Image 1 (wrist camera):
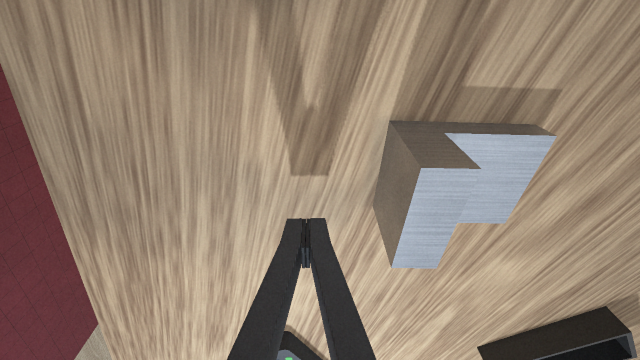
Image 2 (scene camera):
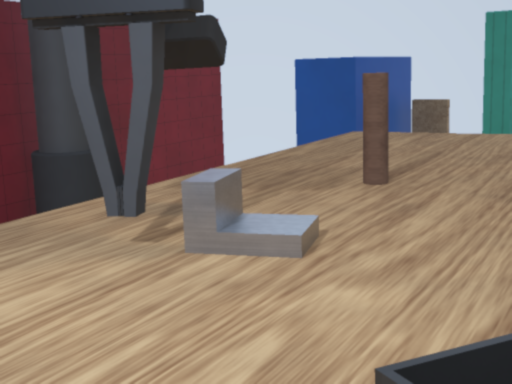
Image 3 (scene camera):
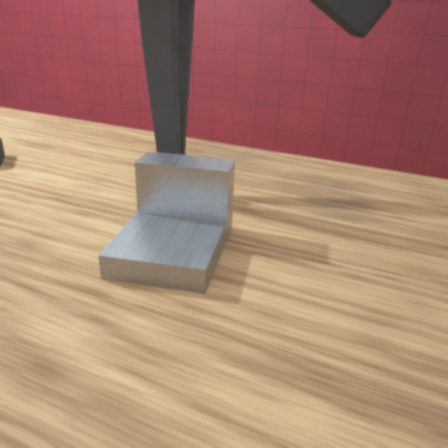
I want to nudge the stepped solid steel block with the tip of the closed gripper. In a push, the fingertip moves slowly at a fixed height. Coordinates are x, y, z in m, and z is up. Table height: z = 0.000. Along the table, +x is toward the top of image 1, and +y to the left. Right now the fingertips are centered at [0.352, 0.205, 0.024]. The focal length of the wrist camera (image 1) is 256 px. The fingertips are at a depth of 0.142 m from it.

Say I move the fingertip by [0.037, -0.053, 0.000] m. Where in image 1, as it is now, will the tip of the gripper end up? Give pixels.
[414, 171]

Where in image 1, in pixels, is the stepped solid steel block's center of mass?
[439, 185]

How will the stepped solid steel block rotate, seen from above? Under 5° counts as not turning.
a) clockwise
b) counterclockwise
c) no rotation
a
